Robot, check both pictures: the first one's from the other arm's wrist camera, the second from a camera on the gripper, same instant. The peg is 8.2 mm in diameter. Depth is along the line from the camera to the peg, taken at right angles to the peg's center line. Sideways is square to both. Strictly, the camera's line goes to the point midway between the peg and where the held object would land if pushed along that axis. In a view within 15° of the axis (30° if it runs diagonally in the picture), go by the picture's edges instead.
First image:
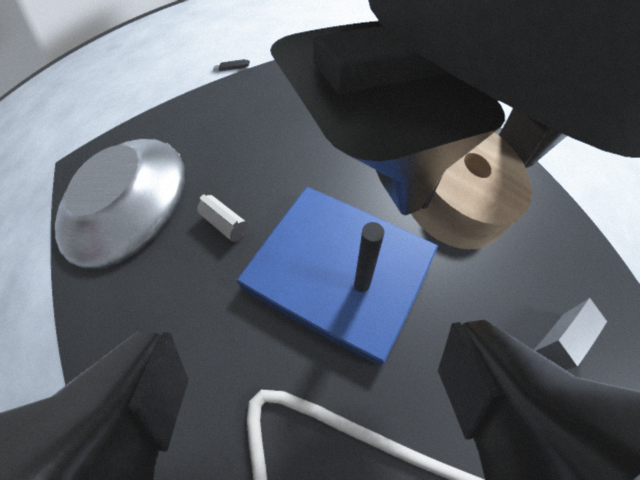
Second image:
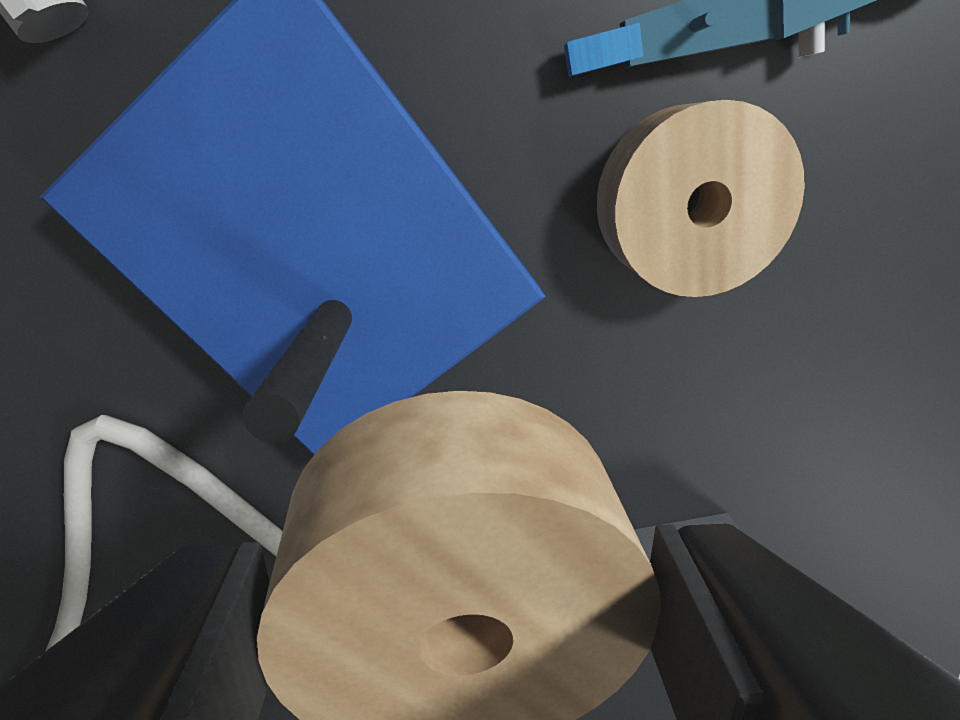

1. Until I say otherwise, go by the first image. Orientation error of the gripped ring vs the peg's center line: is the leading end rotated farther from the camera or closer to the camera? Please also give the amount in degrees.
farther, 1.8°
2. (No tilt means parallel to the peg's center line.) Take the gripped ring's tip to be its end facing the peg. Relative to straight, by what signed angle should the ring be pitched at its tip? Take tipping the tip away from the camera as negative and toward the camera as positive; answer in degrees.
+1.8°
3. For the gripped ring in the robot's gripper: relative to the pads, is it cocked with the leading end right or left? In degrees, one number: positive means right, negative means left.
-3.7
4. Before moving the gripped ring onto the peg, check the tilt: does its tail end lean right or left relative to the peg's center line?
right
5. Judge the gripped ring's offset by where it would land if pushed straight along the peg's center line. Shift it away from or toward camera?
Toward
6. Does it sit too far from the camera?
Yes.
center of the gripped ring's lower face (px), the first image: (456, 195)
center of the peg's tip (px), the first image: (373, 231)
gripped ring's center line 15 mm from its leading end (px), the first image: (475, 168)
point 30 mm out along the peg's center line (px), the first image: (384, 176)
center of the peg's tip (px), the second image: (271, 418)
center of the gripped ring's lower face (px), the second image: (453, 525)
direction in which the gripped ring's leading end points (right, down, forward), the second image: [-0.11, -0.48, 0.87]
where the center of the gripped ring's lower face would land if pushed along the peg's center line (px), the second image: (452, 455)
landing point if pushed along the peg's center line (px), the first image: (442, 222)
